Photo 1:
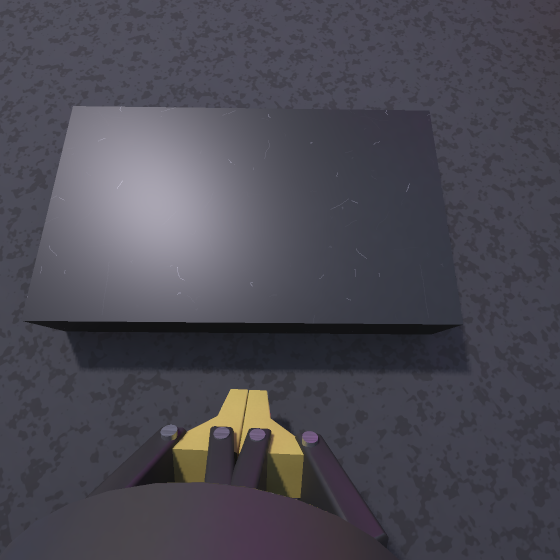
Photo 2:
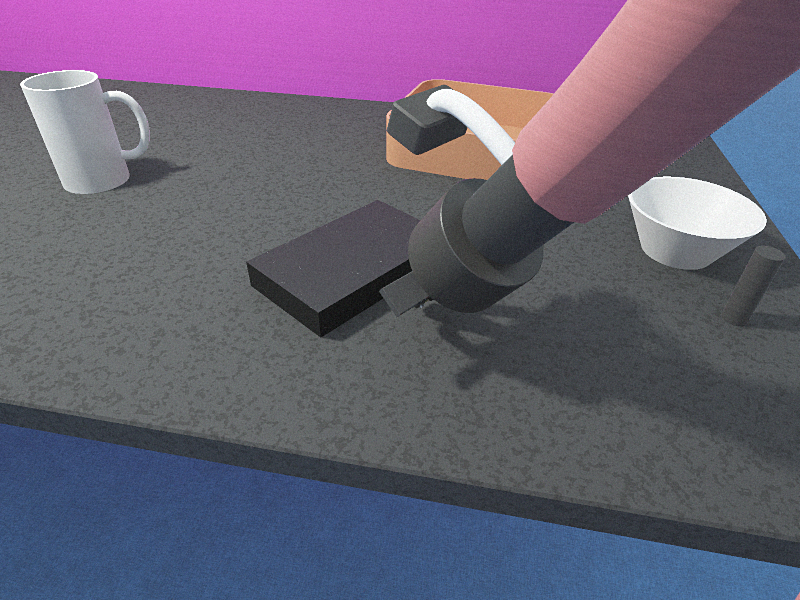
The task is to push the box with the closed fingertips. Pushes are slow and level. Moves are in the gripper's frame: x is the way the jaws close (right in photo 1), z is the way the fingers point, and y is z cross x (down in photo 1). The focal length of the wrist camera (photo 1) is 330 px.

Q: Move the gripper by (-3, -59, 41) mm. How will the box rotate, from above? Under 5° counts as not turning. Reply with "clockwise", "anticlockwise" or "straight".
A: straight
